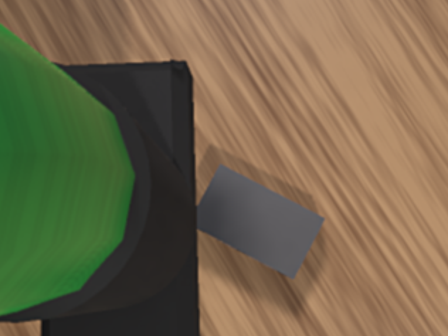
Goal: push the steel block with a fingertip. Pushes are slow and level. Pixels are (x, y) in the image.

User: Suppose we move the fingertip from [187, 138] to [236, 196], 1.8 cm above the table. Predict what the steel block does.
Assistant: It slides along with almost no turn.
